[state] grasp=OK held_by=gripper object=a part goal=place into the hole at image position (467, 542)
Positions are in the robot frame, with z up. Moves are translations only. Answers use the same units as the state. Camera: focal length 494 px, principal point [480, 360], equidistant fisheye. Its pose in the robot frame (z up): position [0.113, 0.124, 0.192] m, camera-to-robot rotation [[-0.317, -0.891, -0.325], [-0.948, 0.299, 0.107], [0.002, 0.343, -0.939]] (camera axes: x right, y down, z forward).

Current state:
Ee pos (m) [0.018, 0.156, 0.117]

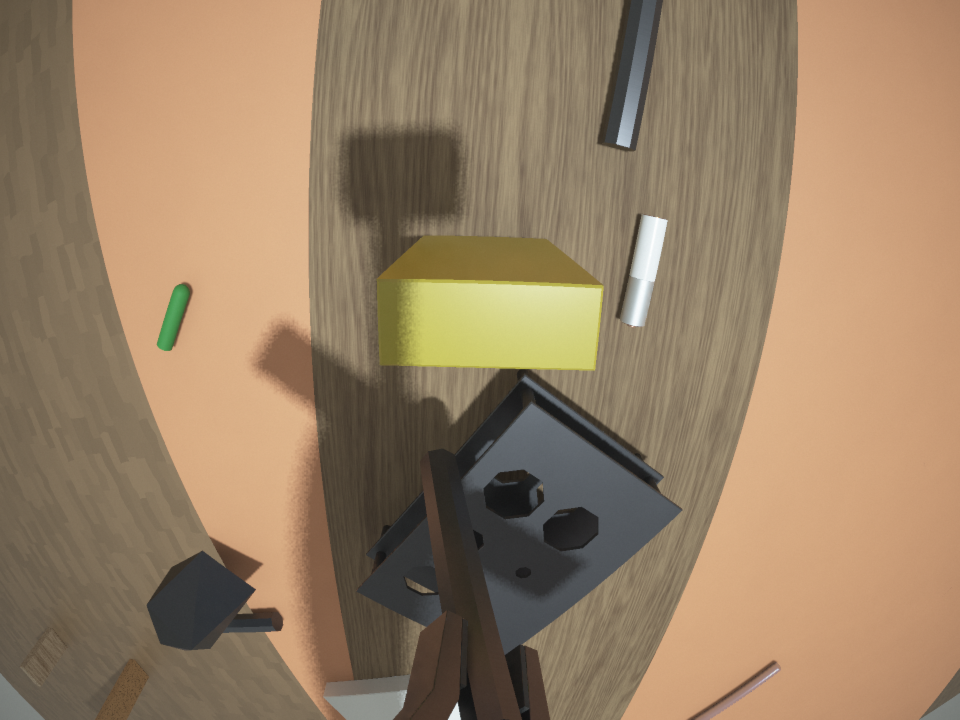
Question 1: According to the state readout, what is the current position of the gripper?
[0.018, 0.156, 0.117]

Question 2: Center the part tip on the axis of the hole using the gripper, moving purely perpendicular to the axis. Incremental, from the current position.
[-0.039, 0.003, 0.000]

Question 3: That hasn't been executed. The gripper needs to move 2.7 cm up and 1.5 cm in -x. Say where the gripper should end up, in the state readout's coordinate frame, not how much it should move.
[0.003, 0.156, 0.144]
